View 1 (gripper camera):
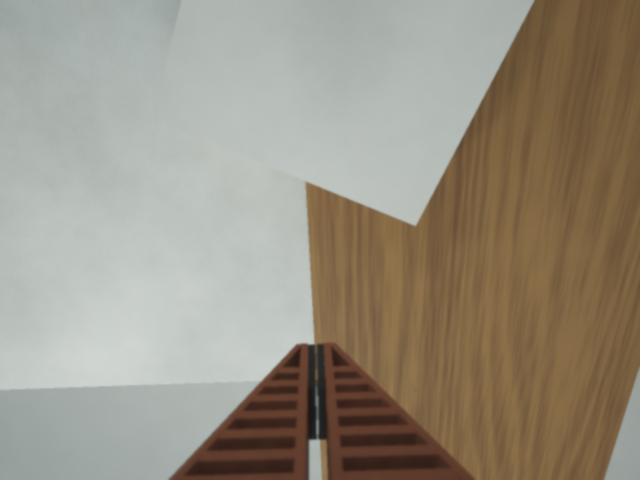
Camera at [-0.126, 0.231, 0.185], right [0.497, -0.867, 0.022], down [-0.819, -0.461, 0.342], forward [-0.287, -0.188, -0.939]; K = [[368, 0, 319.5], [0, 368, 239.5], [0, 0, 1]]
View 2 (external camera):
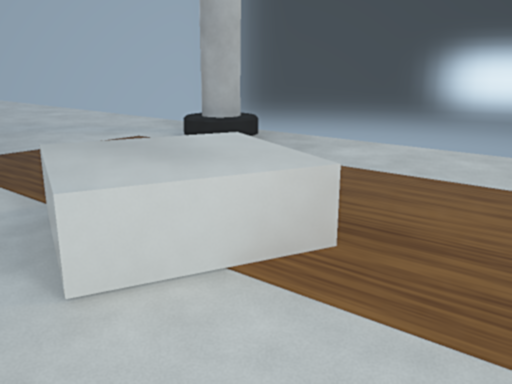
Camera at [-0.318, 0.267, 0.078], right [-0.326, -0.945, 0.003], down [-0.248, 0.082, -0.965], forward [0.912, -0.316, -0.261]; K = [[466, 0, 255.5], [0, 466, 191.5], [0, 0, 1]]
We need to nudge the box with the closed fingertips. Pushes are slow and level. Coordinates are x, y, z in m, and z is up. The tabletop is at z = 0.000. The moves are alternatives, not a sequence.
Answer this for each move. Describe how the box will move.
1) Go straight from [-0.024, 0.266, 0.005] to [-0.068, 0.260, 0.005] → It slides, and turns counterclockwise by about 20° (seen from above).
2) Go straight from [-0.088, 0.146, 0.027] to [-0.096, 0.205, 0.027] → It slides along with almost no turn.
